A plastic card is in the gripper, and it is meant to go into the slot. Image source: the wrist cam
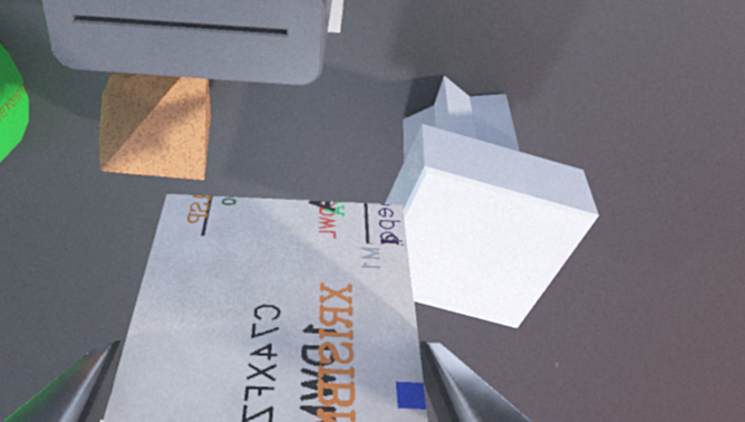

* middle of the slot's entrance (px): (178, 25)
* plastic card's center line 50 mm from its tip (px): (269, 389)
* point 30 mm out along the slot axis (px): (146, 88)
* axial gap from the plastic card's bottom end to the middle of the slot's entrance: 36 mm
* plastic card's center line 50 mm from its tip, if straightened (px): (251, 387)
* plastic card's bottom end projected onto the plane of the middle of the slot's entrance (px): (300, 112)
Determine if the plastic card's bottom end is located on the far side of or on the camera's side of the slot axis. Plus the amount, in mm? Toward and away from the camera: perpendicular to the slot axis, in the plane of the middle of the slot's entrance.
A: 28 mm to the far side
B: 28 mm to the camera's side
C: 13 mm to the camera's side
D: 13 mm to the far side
D
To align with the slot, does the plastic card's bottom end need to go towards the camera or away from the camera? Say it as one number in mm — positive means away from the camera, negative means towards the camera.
-13
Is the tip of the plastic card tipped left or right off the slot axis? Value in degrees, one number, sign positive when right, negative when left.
-3.6
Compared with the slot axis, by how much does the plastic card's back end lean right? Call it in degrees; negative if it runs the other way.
+3.6
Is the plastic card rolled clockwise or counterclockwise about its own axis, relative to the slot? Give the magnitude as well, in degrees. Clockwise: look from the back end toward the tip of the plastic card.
clockwise, 0.6°
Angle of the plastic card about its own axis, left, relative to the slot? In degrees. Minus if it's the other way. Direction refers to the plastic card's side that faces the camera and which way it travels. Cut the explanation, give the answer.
-0.6
